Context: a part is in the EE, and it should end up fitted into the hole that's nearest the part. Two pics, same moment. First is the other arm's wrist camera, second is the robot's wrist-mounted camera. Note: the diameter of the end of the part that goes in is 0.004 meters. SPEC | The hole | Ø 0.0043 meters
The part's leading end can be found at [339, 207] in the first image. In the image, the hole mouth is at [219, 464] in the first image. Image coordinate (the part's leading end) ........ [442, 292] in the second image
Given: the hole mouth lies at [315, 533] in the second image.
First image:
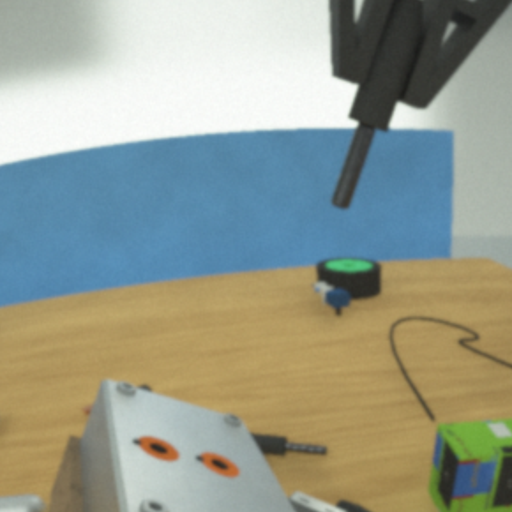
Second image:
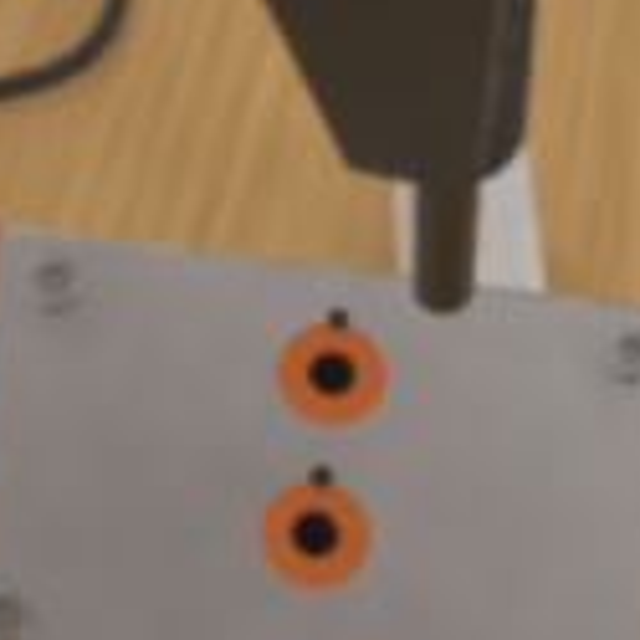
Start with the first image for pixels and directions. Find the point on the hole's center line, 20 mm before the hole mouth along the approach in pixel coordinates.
[258, 385]
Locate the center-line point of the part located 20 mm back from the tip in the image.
[370, 115]
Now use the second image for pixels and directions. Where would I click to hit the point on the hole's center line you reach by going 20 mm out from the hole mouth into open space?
[335, 465]
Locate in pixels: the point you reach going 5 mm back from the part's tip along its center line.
[444, 249]
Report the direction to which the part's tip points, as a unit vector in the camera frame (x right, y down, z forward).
[-0.01, 0.48, 0.88]
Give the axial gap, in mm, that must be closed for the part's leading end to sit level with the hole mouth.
60.4 mm
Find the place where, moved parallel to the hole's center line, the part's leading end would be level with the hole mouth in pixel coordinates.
[352, 546]
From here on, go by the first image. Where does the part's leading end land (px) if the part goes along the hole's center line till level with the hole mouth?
[219, 457]
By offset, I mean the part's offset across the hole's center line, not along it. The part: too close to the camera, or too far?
Too far
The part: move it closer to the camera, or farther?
Closer
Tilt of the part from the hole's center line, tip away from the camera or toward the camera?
away
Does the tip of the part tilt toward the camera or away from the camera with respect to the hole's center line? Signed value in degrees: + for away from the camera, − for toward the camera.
10
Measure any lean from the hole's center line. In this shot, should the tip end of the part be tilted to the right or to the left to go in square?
It should be tilted to the left.
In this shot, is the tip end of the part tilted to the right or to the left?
It's tilted to the right.
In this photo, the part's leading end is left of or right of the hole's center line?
left
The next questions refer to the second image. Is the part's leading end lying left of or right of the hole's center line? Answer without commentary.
right
